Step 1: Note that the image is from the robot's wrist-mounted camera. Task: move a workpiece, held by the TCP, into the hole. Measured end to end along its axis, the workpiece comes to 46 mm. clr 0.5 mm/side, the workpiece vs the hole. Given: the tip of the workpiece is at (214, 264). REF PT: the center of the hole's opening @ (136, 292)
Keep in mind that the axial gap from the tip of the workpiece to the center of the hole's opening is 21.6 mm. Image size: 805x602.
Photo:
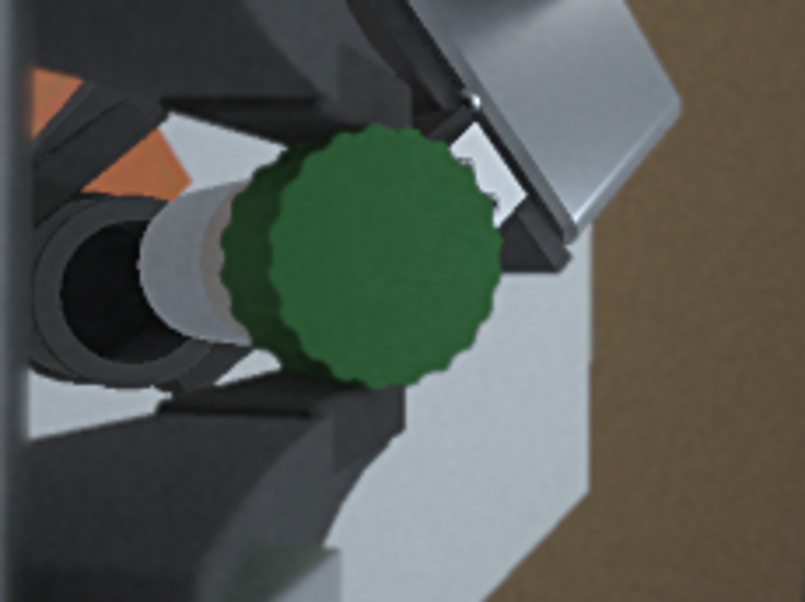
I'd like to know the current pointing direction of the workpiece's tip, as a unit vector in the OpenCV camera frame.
[-0.60, 0.02, 0.80]
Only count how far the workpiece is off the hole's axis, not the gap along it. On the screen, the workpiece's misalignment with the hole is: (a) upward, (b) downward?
(a) upward
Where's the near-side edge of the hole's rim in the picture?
(60, 288)
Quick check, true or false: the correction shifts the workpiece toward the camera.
True
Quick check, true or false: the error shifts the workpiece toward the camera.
False
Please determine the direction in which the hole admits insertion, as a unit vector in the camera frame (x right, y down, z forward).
[-0.62, 0.00, 0.78]
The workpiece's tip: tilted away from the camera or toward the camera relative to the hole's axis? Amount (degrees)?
away, 2 degrees
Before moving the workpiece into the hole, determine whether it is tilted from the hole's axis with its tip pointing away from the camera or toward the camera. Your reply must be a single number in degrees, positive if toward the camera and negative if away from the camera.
-2
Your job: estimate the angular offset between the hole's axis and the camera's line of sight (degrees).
17 degrees
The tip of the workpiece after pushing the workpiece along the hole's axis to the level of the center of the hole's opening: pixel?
(157, 262)
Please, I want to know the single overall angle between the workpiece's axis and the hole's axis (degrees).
2 degrees
